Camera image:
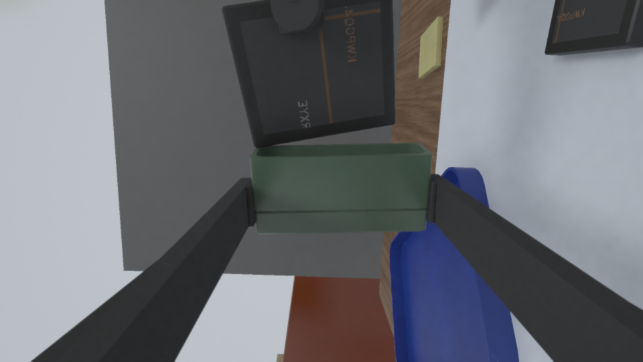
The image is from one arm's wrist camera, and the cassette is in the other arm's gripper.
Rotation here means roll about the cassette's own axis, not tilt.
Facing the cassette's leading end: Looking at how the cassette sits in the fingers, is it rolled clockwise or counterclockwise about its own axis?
clockwise

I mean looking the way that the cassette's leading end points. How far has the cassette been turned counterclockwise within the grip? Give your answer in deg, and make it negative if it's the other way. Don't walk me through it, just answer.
23.9
